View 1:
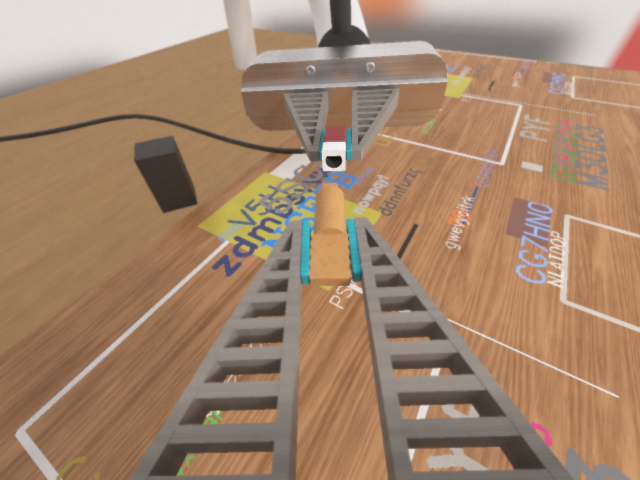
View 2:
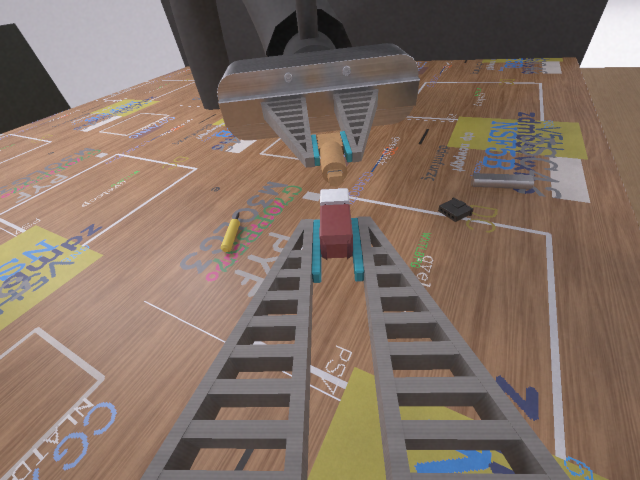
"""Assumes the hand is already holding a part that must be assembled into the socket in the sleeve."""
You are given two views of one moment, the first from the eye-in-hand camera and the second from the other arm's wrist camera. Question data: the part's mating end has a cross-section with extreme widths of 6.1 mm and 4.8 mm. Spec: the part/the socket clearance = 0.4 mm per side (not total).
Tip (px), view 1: (329, 186)
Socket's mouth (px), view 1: (333, 160)
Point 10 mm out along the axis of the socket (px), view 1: (332, 174)
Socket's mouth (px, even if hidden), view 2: (334, 200)
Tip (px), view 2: (335, 180)
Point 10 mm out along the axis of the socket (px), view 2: (333, 183)
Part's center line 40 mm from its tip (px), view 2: (328, 138)
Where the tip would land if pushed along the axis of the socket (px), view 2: (337, 204)
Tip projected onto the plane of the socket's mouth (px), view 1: (331, 165)
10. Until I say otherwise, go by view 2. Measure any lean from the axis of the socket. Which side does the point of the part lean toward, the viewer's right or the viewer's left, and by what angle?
The viewer's right, 3°
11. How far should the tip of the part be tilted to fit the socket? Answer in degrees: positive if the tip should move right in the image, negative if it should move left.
-3°
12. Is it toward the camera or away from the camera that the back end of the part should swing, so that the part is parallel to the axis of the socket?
Toward
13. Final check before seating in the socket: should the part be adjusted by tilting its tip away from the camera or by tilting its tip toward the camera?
It should be adjusted by tilting its tip 3° away from the camera.
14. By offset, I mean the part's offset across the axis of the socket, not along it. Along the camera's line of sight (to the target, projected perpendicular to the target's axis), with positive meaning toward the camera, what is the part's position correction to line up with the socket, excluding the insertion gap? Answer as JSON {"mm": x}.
{"mm": 2}
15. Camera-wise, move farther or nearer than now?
Nearer
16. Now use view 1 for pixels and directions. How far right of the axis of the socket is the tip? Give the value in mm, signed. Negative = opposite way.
-1
